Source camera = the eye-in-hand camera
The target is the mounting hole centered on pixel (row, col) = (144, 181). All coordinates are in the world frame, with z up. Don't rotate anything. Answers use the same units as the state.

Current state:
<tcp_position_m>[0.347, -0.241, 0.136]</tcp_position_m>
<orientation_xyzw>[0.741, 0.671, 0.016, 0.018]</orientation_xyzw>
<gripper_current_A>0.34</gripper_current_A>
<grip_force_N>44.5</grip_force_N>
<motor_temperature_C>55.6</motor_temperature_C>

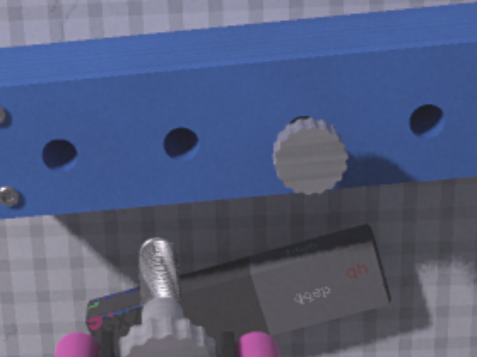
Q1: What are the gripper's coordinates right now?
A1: [0.347, -0.241, 0.136]

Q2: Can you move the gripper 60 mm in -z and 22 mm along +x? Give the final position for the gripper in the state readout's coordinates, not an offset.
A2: [0.369, -0.241, 0.076]
